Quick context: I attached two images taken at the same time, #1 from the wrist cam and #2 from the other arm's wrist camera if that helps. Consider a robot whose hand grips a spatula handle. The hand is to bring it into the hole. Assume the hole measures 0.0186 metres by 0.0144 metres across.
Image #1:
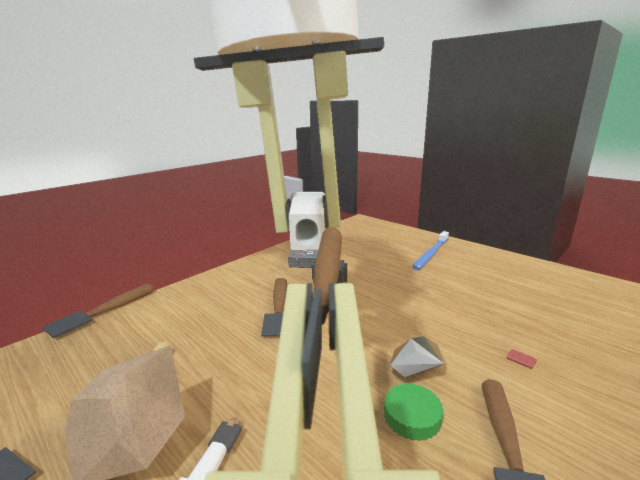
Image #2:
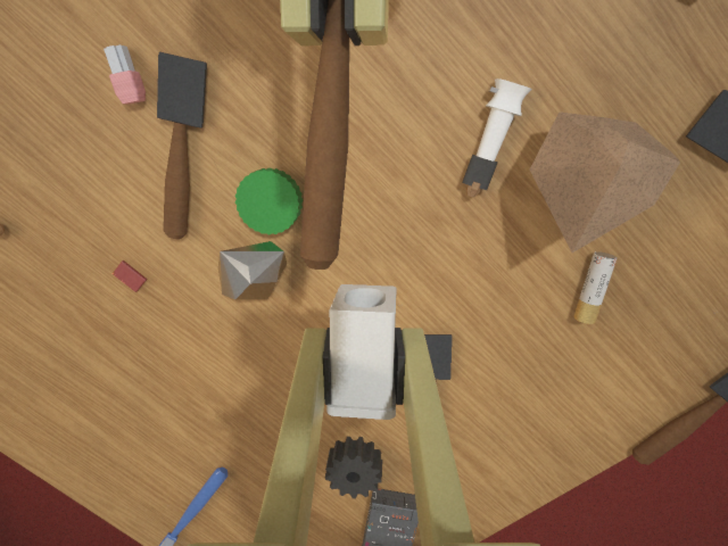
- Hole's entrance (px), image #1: (306, 232)
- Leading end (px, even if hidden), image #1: (332, 237)
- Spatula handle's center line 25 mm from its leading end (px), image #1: (329, 256)
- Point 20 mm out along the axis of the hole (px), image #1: (305, 245)
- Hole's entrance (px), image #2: (365, 297)
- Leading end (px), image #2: (318, 265)
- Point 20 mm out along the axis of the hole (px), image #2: (365, 241)
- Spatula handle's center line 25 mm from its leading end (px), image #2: (324, 191)
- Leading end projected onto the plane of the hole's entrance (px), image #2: (319, 297)
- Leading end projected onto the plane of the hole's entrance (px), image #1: (331, 229)
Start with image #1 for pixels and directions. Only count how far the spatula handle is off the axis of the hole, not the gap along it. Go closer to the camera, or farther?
Farther.
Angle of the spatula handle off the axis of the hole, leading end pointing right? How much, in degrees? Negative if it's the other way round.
6
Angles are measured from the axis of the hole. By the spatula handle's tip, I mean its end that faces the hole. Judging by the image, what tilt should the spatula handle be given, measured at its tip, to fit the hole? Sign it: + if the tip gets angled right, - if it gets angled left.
-6°
